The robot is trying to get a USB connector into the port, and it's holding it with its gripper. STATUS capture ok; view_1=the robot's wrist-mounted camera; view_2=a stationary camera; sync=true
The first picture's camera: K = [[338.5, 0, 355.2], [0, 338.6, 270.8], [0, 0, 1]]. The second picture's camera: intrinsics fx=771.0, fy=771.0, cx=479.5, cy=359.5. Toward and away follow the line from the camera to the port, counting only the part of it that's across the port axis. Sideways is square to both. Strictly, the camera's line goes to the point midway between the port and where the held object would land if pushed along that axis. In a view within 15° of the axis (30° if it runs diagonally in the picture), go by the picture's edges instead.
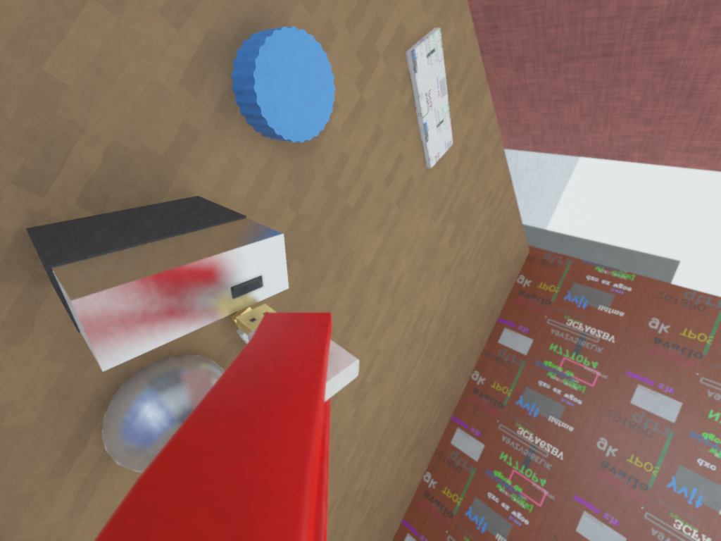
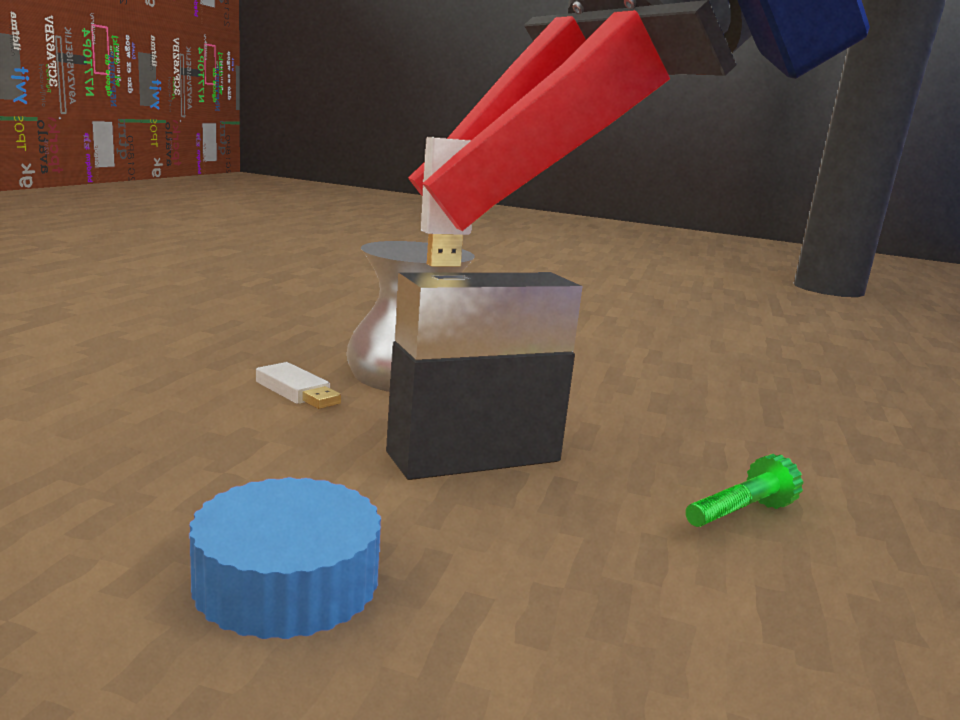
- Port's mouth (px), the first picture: [247, 286]
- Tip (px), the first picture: [251, 314]
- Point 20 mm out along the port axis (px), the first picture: [281, 309]
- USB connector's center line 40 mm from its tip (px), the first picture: [326, 373]
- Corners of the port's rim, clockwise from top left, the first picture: [230, 287], [261, 274], [263, 286], [232, 299]
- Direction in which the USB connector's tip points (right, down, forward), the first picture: [-0.73, -0.35, 0.59]
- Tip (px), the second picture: [443, 265]
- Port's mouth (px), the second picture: [450, 277]
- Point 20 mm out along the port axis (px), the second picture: [455, 221]
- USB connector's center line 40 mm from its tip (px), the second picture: [451, 153]
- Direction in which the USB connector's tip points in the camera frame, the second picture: [-0.08, 0.96, 0.28]
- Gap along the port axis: 2.0 mm
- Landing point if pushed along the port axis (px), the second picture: [443, 270]
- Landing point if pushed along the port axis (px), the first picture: [248, 312]
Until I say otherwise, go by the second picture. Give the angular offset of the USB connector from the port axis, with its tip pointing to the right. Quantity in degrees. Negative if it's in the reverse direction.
1
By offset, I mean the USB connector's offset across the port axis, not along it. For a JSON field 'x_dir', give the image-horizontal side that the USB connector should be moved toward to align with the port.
right
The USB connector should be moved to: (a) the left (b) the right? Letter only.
b
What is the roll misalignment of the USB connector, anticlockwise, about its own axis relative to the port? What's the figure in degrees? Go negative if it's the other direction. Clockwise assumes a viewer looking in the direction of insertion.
0
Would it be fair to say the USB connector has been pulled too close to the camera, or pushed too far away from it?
pushed
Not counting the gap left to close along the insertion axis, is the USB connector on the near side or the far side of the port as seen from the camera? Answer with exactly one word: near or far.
far
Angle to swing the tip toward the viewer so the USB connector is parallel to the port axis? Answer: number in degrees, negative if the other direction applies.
-2
